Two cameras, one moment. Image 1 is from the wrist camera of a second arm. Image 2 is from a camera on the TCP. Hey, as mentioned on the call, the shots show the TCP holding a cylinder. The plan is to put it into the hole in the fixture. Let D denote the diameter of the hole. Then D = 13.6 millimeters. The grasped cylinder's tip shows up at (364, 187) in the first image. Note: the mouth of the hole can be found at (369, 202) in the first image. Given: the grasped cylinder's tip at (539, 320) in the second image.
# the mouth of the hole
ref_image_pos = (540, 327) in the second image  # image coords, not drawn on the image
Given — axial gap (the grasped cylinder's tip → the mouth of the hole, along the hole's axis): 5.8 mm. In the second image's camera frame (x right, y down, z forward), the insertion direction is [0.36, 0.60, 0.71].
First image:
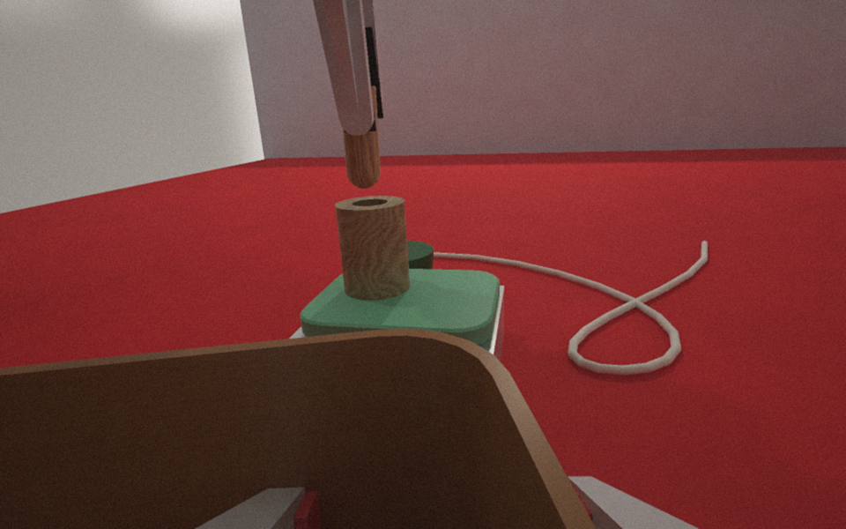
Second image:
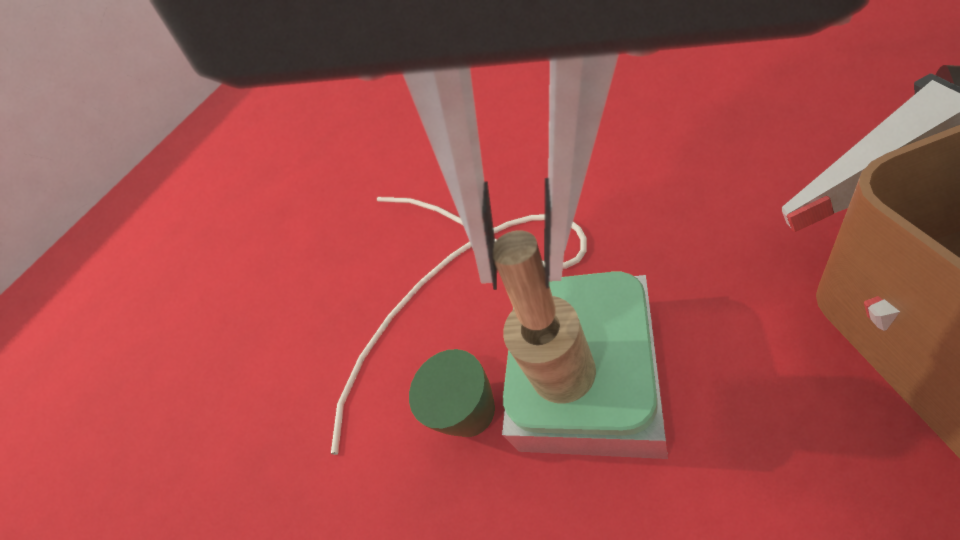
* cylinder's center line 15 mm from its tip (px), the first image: (361, 146)
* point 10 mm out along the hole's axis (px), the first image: (367, 175)
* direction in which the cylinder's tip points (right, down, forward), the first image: [0.03, 0.92, 0.39]
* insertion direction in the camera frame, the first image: [0.05, 0.95, 0.32]
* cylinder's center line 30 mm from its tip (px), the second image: (518, 260)
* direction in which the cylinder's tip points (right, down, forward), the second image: [0.29, 0.64, 0.71]
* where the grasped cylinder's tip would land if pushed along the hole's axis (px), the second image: (543, 329)
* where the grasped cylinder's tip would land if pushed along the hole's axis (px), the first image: (366, 203)
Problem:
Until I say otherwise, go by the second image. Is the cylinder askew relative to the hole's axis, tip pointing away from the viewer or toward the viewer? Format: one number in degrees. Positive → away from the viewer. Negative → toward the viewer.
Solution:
0
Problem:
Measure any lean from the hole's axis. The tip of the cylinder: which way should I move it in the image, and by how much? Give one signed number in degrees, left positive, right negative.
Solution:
-4°
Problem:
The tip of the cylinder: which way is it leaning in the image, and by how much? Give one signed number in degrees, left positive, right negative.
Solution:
4°
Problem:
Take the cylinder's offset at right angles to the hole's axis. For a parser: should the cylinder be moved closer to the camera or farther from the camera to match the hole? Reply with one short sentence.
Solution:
It should be moved farther from the camera.
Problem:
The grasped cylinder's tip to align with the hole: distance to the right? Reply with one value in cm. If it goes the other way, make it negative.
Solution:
-0.1
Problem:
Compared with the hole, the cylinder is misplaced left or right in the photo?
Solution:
Right
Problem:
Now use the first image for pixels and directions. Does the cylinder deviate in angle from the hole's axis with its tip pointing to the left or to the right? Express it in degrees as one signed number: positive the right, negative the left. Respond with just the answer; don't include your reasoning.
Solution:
-1
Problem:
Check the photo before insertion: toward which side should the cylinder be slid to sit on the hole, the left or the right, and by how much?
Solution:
The right, 1 mm
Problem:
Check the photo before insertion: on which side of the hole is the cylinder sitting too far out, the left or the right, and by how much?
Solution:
The left, 1 mm
